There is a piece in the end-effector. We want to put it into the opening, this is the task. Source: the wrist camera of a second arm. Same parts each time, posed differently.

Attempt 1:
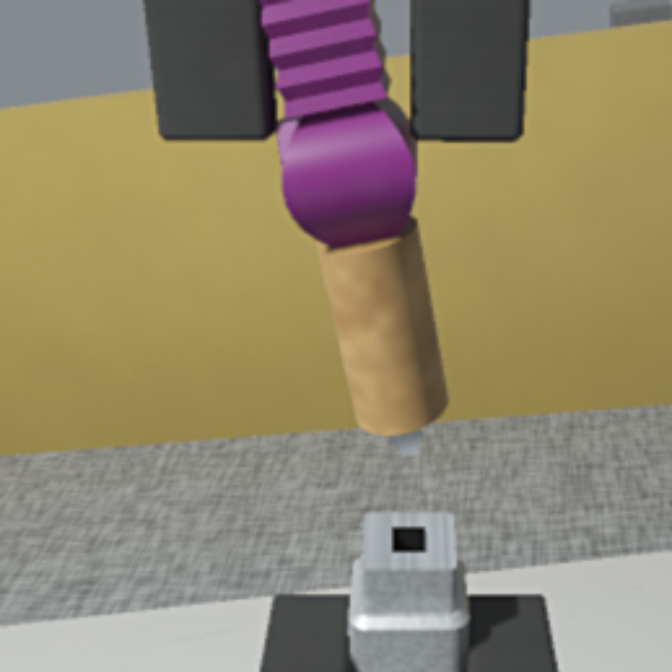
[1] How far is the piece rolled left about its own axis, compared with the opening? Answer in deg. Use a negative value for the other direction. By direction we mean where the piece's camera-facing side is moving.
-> 1
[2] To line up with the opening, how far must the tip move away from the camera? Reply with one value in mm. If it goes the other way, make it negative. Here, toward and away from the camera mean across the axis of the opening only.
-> -1.6
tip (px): [411, 450]

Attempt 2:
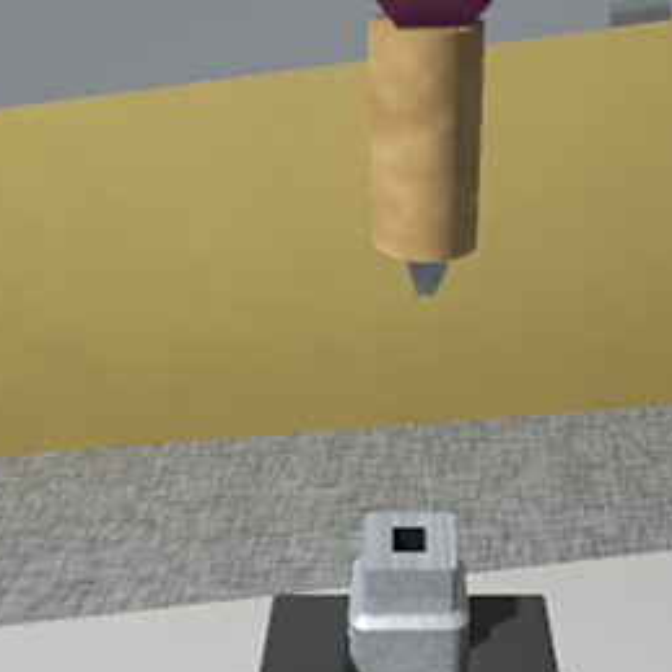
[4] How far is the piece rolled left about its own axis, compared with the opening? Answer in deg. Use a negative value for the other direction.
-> -7
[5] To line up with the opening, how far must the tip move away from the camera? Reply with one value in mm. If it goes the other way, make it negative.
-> -1.4
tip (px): [424, 291]

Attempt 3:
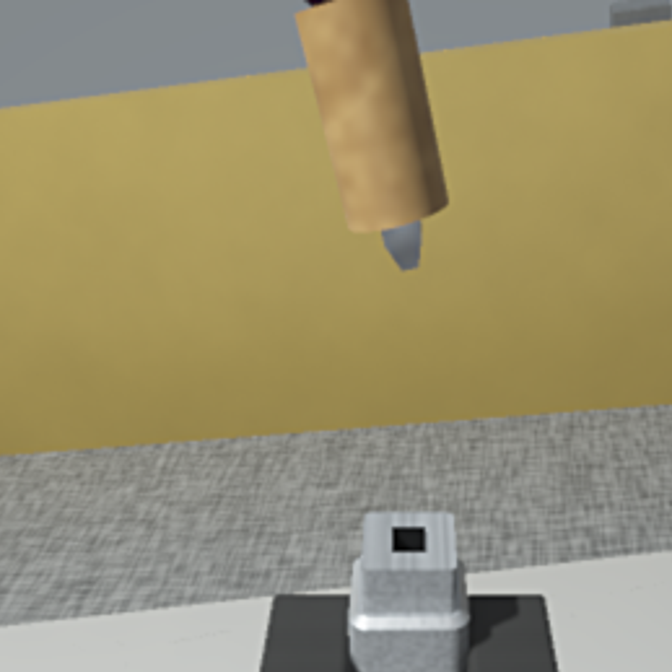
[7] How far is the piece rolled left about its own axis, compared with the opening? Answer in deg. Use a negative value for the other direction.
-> 0
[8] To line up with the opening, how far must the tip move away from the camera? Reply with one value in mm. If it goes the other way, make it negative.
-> -2.6
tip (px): [410, 266]

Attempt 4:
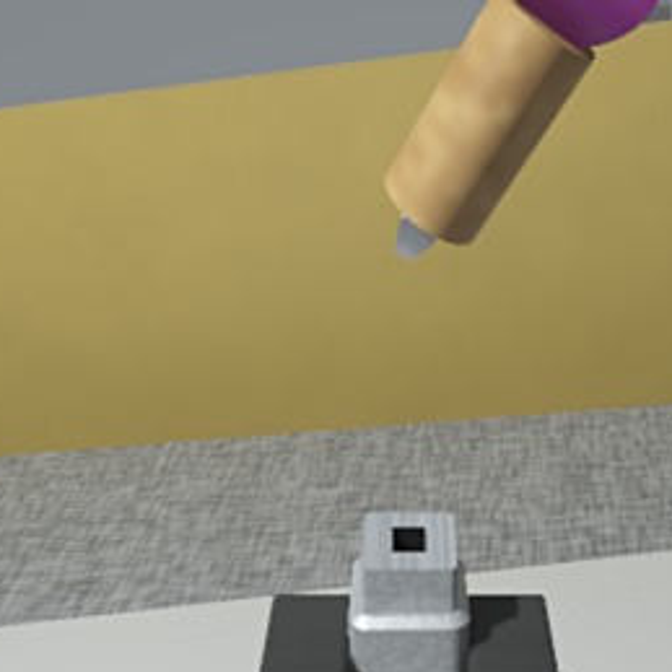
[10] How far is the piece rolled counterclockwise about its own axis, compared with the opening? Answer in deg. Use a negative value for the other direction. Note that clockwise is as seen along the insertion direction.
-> -7
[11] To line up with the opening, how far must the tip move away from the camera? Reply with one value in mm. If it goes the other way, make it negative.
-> -1.2
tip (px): [403, 251]

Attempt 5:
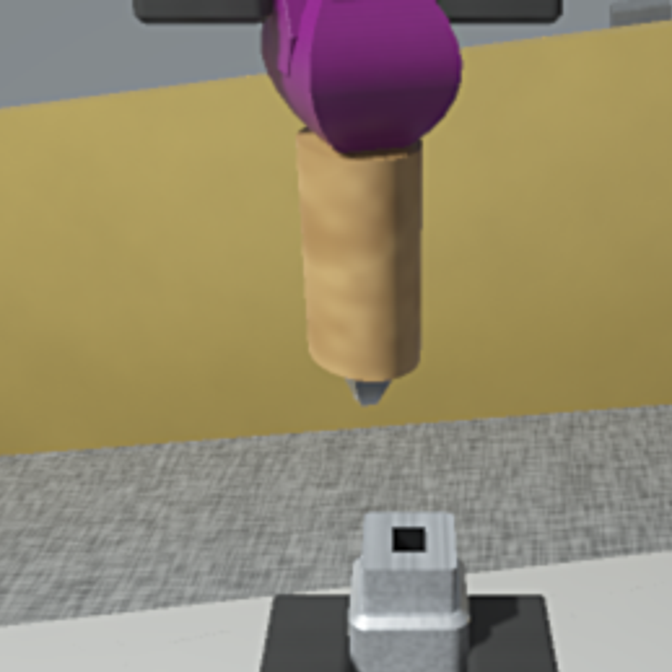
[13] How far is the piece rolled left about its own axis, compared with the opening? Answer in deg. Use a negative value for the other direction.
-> -20
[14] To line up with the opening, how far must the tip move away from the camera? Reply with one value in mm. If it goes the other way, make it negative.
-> 7.5
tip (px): [365, 399]

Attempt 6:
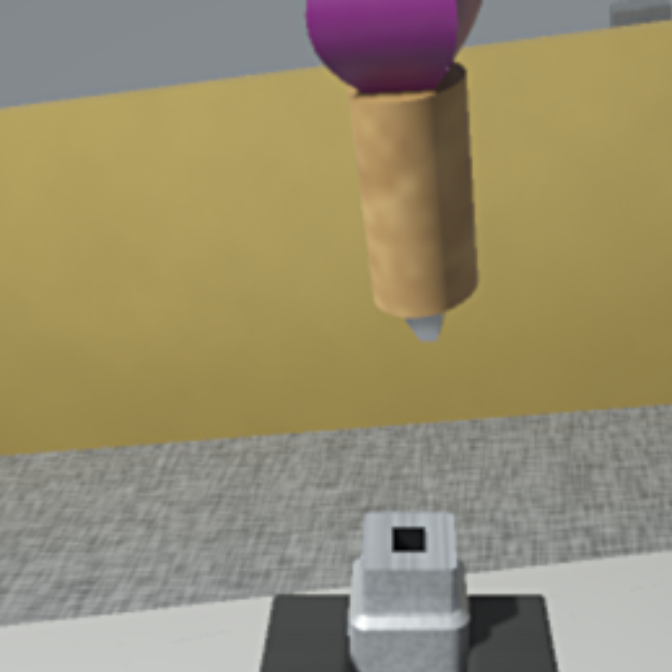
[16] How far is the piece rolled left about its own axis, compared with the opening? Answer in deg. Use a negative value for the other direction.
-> 11
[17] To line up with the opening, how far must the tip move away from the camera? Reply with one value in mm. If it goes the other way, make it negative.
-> 0.4
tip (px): [430, 335]

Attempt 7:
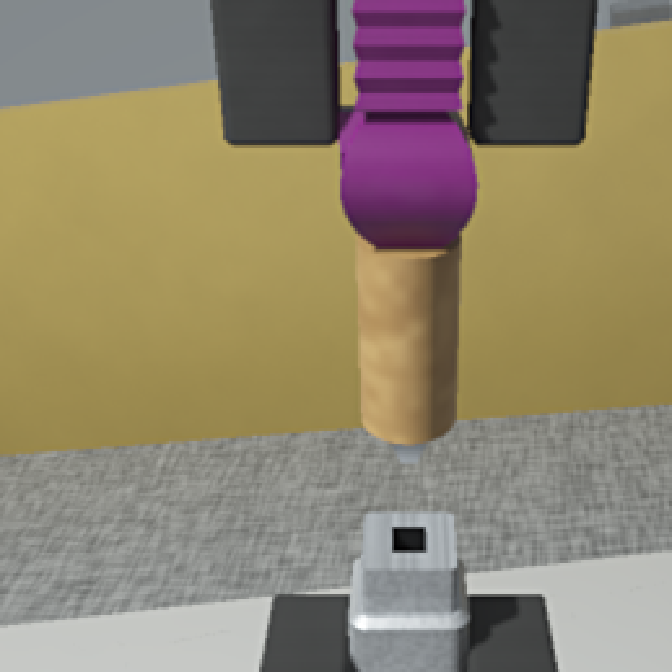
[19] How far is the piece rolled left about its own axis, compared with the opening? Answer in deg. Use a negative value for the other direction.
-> 0
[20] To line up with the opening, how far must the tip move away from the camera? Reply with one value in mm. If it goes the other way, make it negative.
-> 0.0
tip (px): [408, 458]

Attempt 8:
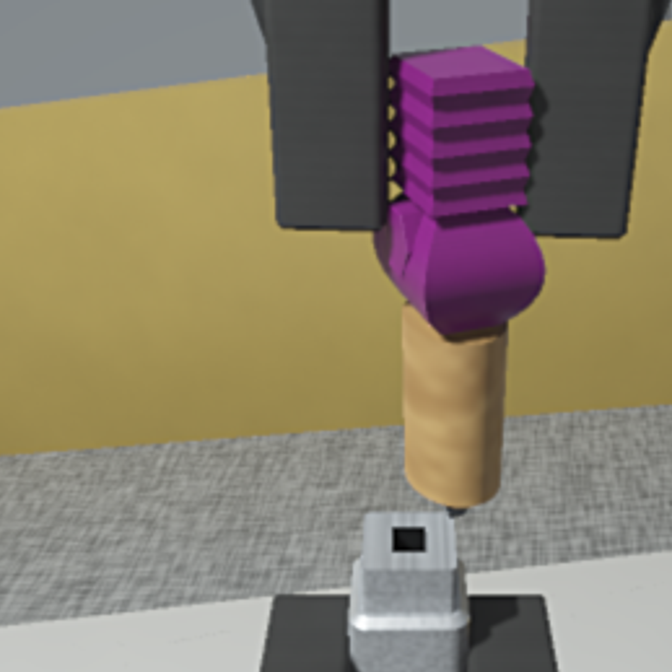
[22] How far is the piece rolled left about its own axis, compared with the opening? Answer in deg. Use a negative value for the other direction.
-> -20
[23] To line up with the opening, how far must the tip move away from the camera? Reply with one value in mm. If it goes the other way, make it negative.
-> -1.5
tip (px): [451, 512]
